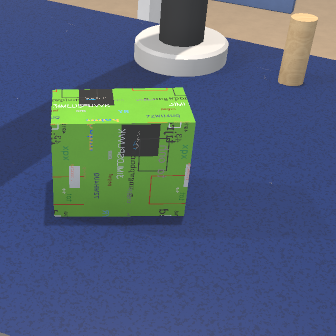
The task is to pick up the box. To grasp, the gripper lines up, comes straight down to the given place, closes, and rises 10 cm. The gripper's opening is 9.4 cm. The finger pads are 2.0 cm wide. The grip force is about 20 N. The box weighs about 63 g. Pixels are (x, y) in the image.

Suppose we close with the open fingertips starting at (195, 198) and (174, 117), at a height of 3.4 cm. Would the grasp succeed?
Yes.
